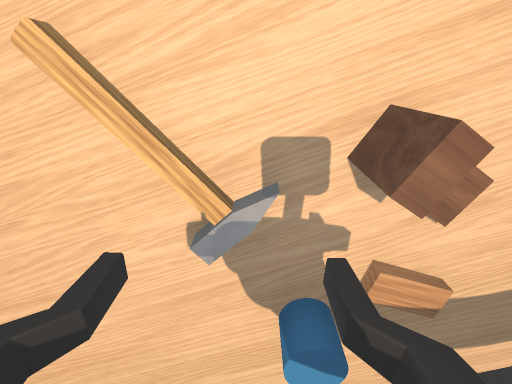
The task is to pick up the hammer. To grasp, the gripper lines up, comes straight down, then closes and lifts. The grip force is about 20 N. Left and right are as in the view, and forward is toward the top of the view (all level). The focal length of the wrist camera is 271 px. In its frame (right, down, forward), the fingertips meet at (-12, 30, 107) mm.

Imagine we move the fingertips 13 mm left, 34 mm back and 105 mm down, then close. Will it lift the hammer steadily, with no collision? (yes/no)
yes

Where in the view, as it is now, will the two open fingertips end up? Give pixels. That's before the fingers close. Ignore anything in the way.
(176, 215) and (274, 217)
